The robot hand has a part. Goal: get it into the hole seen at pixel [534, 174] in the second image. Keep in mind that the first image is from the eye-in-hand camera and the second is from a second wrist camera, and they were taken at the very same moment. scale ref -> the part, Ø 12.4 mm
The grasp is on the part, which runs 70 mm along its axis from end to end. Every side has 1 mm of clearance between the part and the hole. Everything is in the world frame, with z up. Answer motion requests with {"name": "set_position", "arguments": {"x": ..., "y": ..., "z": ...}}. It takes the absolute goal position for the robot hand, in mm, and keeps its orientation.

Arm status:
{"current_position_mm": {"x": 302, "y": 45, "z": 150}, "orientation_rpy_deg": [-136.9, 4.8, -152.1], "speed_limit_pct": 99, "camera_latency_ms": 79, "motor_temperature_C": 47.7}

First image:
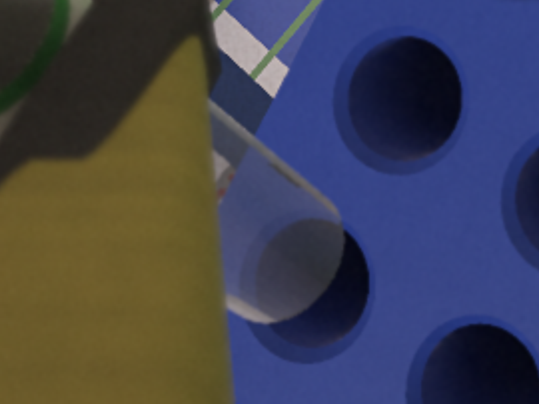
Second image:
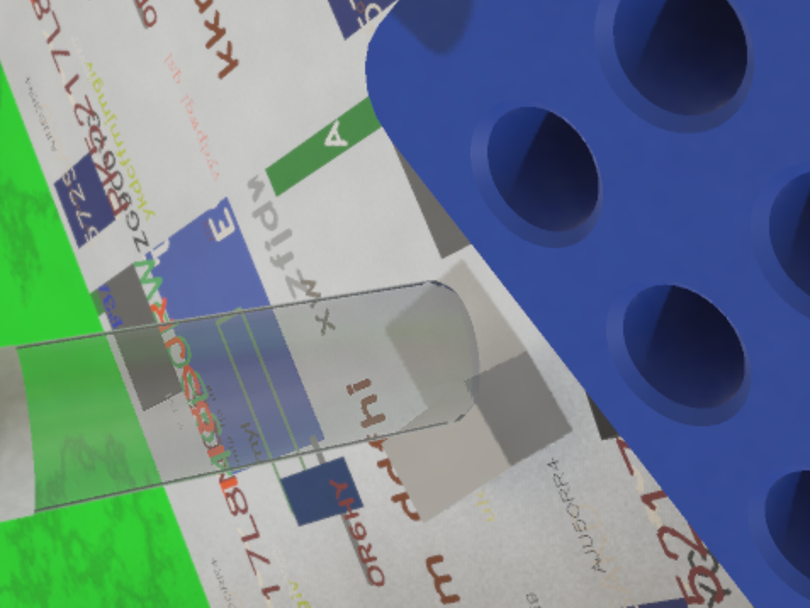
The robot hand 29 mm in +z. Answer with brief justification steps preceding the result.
Now at {"x": 302, "y": 45, "z": 150}
Move by {"x": 0, "y": 0, "z": 29}
x: 302 + 0 = 302
y: 45 + 0 = 45
z: 150 + 29 = 179
Answer: {"name": "set_position", "arguments": {"x": 302, "y": 45, "z": 179}}
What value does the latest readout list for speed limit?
99%
